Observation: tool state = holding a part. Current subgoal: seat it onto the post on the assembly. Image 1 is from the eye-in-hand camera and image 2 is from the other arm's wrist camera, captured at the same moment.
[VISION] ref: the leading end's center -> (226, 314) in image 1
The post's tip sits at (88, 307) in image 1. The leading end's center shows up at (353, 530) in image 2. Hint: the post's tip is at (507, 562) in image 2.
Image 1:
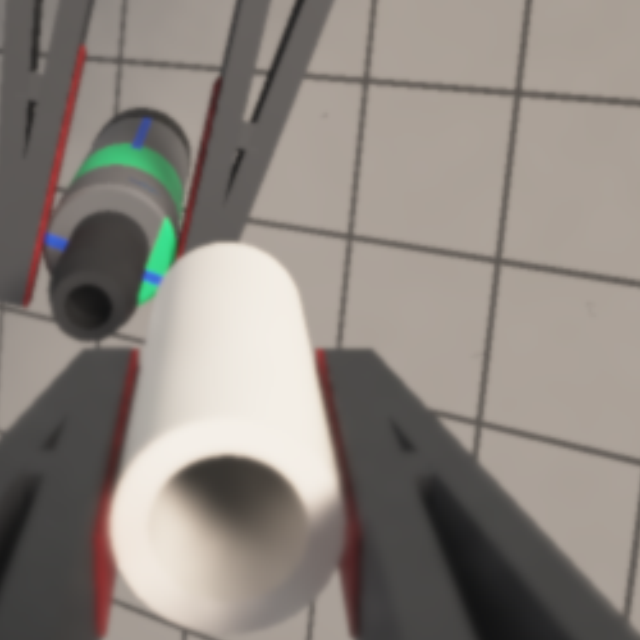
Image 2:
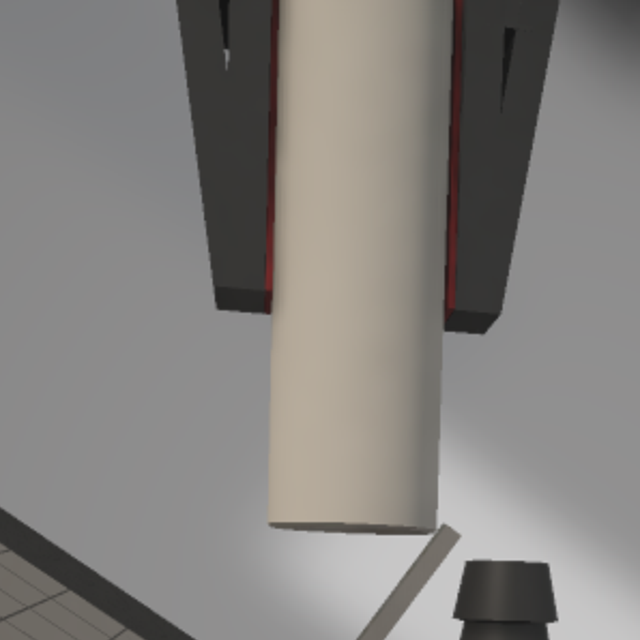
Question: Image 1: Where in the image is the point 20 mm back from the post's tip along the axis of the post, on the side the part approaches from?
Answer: (63, 376)
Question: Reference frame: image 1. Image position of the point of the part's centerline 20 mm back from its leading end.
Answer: (227, 381)
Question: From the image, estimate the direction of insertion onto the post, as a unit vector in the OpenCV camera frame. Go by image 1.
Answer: [0.01, -0.24, 0.97]
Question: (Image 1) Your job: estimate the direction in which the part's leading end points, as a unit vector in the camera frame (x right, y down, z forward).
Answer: [0.01, -0.22, 0.97]
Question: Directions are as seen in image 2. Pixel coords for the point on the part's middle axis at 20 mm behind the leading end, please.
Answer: (358, 306)
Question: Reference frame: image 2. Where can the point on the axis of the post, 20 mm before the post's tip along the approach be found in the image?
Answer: (513, 347)
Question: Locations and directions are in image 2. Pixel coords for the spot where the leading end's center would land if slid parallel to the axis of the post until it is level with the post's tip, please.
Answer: (352, 556)
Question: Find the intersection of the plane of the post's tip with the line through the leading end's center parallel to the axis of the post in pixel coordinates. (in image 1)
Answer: (226, 307)
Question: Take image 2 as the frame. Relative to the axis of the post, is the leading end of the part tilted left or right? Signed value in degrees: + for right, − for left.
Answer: 0
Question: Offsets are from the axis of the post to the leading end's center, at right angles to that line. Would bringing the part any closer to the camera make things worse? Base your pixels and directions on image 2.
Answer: Yes
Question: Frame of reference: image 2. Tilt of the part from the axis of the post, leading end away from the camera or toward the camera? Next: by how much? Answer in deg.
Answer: 1° away
